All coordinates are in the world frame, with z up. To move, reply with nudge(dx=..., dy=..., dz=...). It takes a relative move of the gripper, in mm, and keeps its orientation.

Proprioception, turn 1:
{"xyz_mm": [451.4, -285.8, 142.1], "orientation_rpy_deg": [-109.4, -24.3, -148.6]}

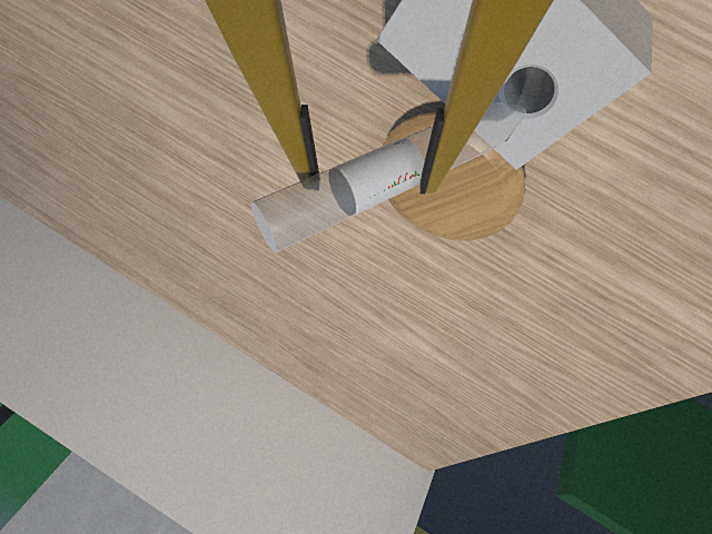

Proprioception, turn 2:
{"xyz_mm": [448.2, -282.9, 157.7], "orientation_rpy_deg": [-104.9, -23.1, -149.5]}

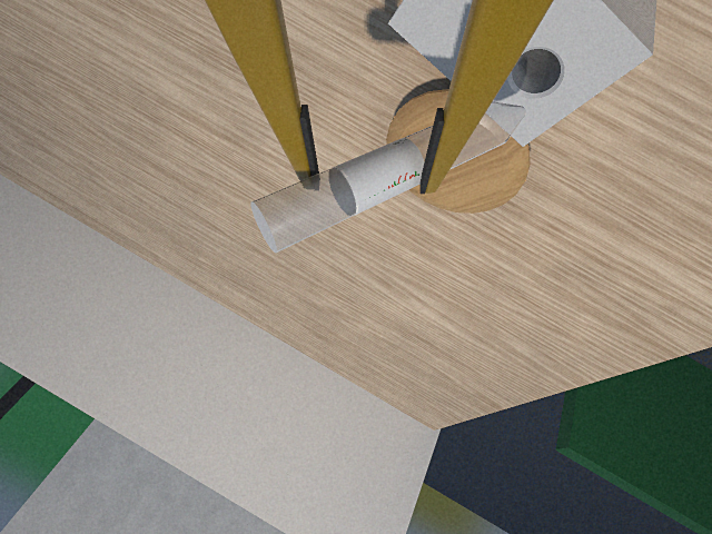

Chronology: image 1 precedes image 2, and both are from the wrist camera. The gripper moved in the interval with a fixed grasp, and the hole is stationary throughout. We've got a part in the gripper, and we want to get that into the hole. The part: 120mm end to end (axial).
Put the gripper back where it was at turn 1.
nudge(dx=3.2, dy=-2.9, dz=-15.6)
